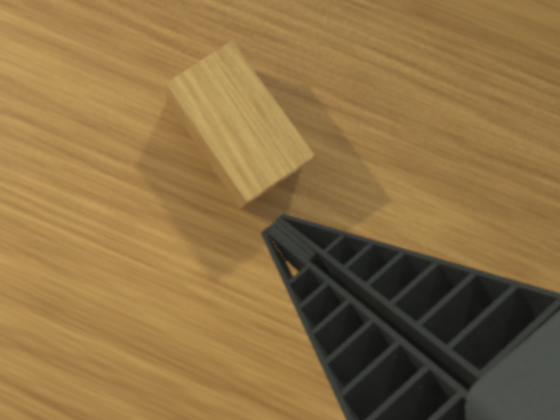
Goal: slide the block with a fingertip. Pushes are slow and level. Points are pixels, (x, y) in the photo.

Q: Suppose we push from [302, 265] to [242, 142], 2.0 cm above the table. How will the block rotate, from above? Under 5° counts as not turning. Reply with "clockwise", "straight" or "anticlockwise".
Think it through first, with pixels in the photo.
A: In the photo, it goes mostly up.
The center of mass is at [236, 126].
The push's line passes through the center of mass.
Pushing up, through the center of mass, slides it with almost no turn.
Answer: straight
